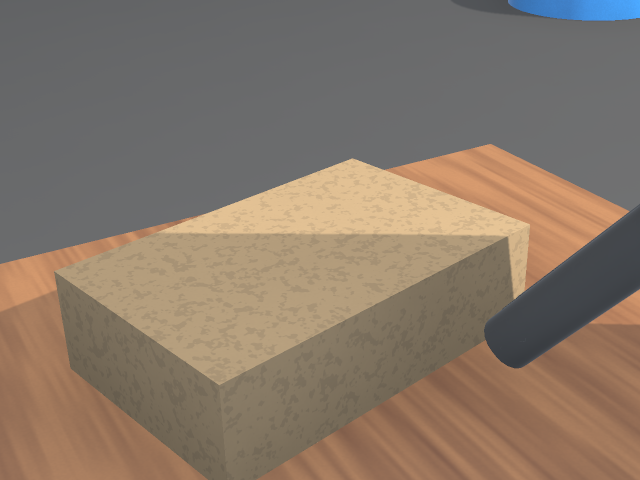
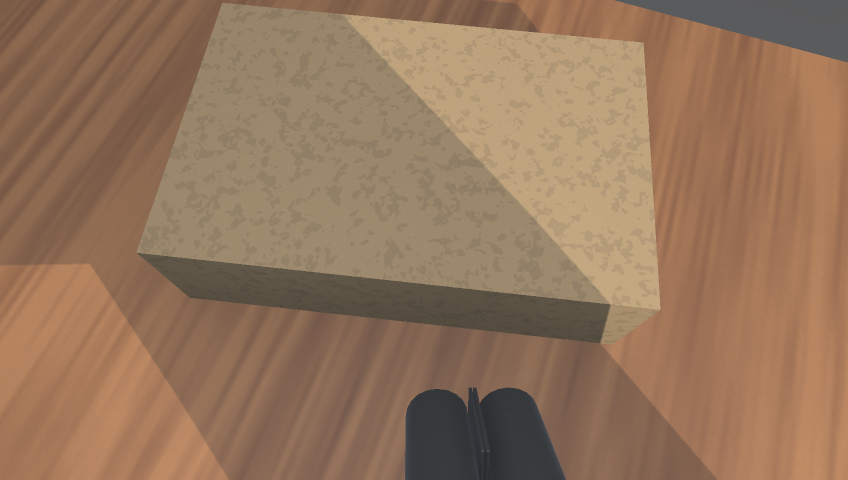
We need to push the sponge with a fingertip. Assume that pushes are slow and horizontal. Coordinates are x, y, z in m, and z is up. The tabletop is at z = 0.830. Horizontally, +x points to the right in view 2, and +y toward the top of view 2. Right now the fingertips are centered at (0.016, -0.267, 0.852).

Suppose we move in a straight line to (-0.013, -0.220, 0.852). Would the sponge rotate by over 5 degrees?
Yes.

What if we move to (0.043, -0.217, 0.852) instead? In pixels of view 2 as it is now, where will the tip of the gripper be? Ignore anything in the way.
(582, 196)

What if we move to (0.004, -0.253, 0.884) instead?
(409, 305)
